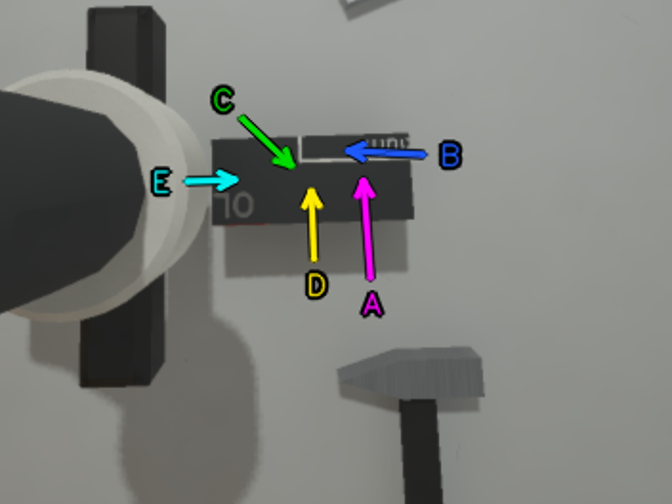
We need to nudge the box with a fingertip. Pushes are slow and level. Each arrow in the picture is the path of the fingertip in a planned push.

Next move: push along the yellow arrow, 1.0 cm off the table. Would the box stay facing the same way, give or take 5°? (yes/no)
yes
